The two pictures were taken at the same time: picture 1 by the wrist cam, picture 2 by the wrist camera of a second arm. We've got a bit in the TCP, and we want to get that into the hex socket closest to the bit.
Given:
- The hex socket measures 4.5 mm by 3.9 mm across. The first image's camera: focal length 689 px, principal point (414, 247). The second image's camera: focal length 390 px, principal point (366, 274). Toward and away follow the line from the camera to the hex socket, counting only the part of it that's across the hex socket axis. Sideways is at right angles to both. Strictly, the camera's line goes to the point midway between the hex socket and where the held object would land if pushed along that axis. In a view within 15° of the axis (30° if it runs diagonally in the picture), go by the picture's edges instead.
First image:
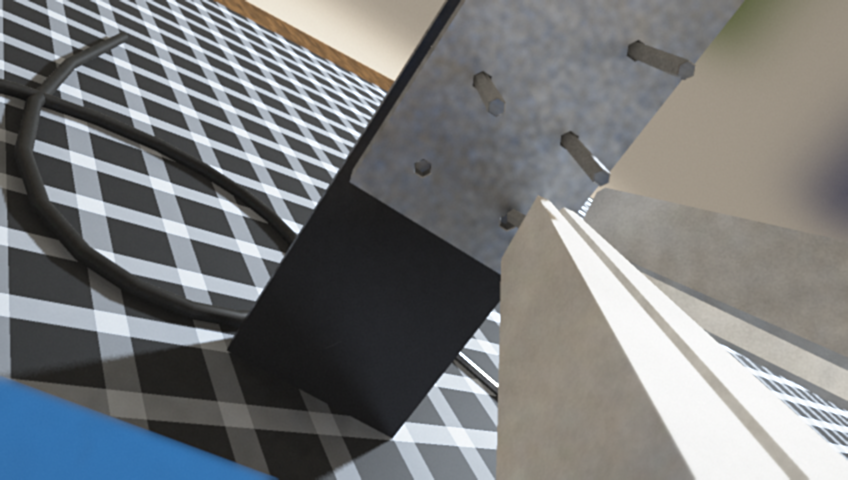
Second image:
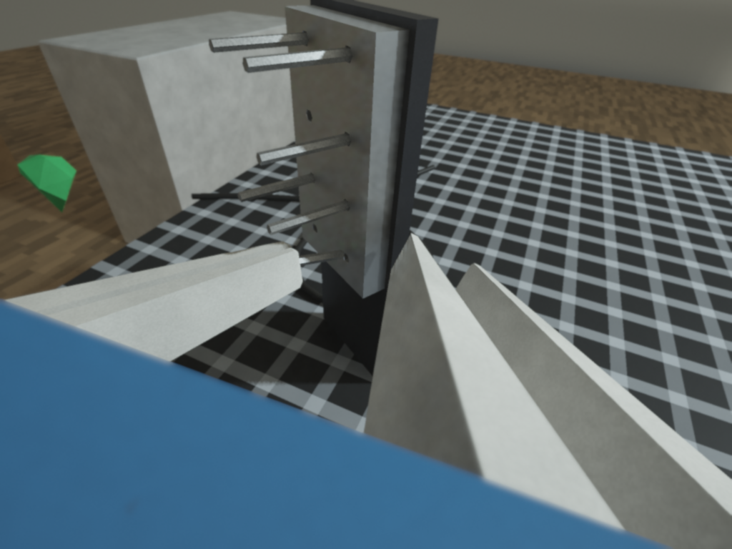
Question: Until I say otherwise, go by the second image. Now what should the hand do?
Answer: Tilt the bit's tail end 10 degrees down in the image and 8 degrees away from the camera, pivoting on its leading end. Roll it 7 degrees clockwise, as seen from its tail end. Shift the bit 2.1 mm down in the image and 1.4 mm away from the camera. Then slide it straight in.
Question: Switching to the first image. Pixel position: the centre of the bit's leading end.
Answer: (513, 216)
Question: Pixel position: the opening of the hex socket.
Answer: (508, 222)
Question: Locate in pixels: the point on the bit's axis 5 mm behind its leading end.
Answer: (518, 219)
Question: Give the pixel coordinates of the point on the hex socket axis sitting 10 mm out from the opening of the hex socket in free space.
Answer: (513, 236)
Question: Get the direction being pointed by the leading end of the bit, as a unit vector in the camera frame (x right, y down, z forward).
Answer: [-0.10, -0.19, 0.98]
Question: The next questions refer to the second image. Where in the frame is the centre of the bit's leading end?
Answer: (342, 254)
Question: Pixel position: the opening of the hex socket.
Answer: (345, 257)
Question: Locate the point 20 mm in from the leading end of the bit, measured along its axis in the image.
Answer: (299, 260)
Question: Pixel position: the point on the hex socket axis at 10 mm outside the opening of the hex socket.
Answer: (325, 265)
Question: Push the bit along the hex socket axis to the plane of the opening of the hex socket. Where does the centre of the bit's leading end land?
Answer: (345, 252)
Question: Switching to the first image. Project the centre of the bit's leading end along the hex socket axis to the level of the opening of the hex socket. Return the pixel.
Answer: (512, 214)
